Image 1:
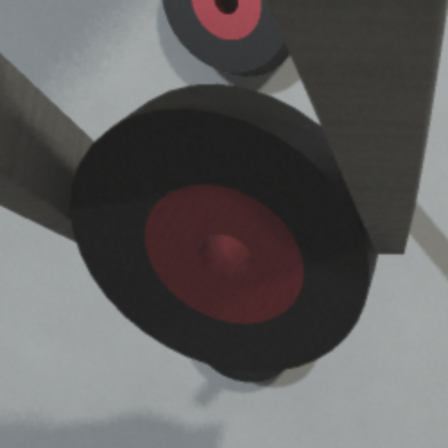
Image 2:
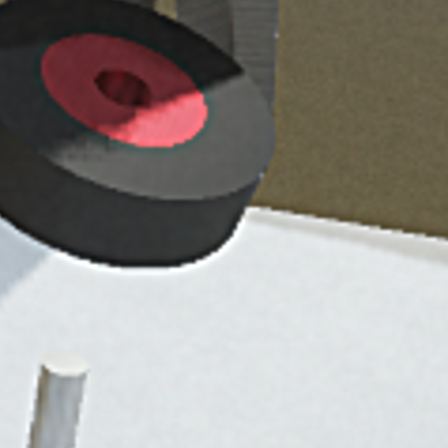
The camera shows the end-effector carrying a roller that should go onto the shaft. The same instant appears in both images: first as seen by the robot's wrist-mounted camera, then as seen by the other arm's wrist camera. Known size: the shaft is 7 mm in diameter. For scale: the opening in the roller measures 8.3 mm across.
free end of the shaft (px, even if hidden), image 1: [302, 216]
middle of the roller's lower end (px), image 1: [250, 222]
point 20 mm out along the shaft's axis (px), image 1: [272, 224]
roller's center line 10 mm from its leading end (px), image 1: [232, 249]
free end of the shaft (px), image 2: [64, 363]
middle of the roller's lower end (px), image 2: [93, 160]
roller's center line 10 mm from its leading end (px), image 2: [115, 107]
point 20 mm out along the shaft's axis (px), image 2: [85, 239]
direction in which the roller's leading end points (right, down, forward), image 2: [-0.28, 0.79, 0.54]
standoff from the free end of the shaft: 31.6 mm
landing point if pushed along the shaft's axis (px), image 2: [60, 358]
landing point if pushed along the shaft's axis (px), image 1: [301, 209]
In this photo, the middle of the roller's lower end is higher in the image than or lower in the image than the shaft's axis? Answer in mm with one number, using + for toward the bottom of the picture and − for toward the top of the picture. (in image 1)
-1.3
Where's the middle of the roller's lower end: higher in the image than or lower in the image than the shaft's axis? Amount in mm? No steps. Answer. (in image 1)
higher, 1.3 mm
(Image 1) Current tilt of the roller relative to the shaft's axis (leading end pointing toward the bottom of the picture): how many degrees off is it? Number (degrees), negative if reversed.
-19
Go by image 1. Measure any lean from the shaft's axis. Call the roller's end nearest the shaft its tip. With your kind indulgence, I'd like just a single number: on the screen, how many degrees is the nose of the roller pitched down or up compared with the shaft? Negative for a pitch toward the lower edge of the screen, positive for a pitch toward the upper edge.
+19°
